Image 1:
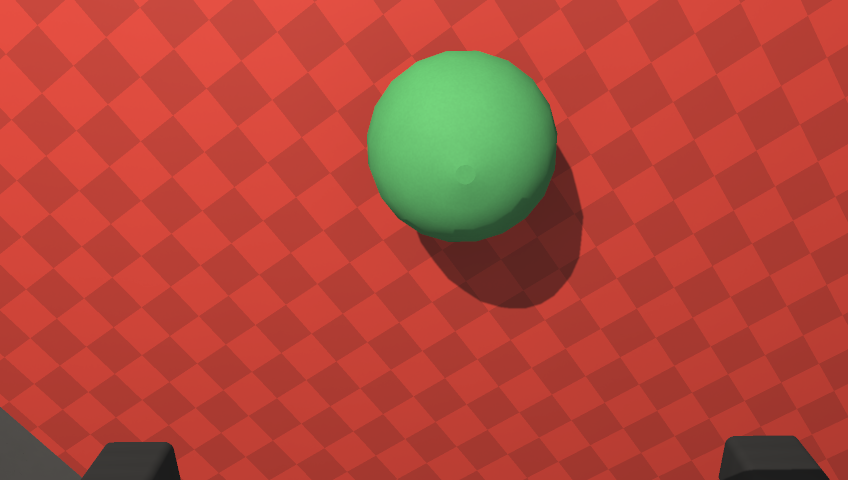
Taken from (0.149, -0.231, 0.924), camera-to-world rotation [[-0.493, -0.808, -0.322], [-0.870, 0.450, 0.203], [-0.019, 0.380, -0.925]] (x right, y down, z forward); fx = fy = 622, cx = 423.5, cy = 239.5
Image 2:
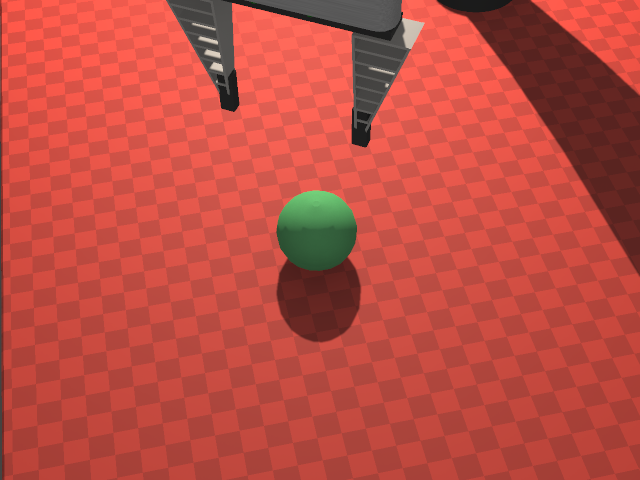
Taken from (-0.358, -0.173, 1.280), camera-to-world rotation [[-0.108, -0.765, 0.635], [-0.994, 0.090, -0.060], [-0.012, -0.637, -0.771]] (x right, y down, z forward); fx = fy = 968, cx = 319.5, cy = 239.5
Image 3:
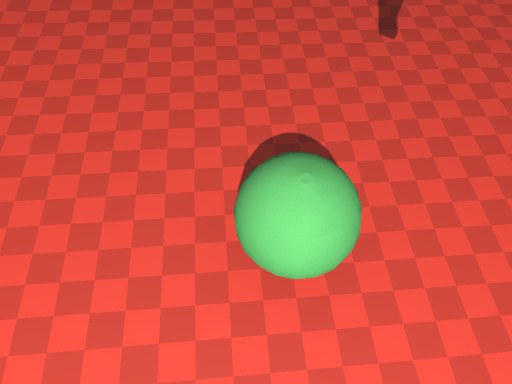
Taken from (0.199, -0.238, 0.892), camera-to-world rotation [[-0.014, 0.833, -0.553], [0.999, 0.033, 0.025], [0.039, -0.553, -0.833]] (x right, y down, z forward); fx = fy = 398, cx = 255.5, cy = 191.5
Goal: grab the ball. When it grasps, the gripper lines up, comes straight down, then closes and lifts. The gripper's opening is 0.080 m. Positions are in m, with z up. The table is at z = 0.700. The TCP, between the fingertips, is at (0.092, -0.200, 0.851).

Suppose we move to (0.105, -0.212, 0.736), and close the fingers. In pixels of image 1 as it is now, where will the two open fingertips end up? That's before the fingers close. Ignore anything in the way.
(324, 155) and (585, 149)

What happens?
It's held firmly, and lifts cleanly.
